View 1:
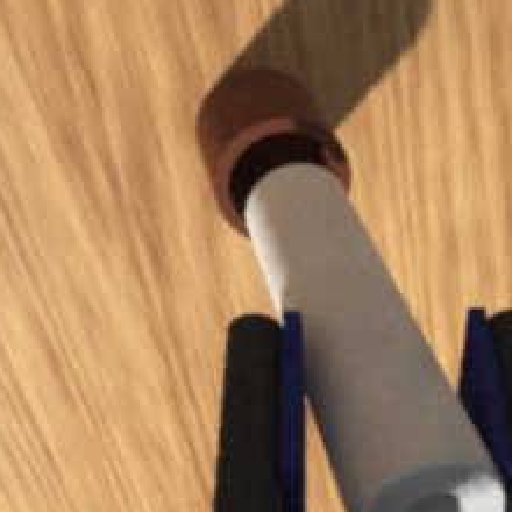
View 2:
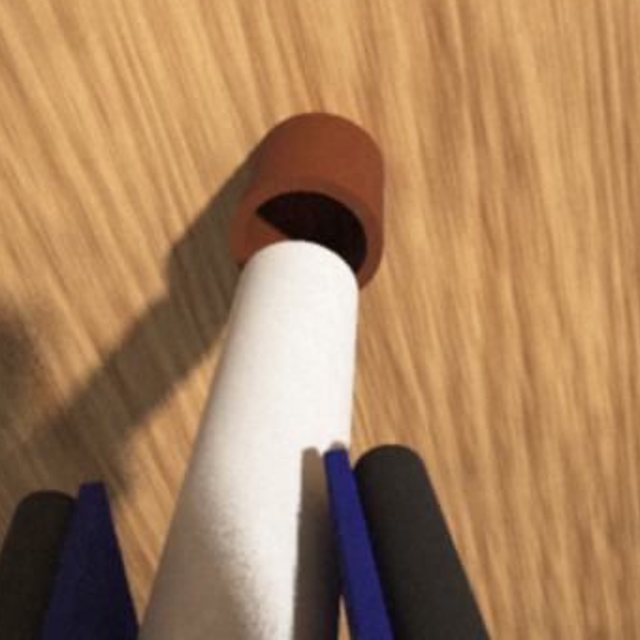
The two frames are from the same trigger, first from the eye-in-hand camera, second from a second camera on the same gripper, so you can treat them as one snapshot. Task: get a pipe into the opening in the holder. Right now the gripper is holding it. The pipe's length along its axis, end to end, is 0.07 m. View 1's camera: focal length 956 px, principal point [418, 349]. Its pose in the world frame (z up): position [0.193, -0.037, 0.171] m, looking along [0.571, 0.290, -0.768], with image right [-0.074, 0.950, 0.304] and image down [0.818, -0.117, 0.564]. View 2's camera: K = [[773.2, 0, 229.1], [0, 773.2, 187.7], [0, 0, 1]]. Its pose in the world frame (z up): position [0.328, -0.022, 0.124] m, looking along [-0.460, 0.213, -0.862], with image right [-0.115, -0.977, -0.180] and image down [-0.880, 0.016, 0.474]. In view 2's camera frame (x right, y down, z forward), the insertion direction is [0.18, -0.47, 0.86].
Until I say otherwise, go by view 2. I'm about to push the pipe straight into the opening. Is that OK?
Yes. It's lined up and straight, so push it straight in.
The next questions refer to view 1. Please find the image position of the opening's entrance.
[284, 184]
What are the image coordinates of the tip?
[297, 211]
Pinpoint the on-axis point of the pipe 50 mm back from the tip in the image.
[382, 403]
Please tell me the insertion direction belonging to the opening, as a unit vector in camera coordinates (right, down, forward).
[-0.30, -0.56, 0.77]
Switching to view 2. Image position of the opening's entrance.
[305, 244]
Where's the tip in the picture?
[297, 291]
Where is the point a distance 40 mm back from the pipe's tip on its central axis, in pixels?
[256, 536]
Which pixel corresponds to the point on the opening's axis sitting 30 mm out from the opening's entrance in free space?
[281, 379]
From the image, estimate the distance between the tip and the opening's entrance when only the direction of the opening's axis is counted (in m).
0.0114 m
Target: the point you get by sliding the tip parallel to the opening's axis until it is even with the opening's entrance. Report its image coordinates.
[305, 247]
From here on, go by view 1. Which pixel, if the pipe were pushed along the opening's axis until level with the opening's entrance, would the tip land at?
[283, 180]
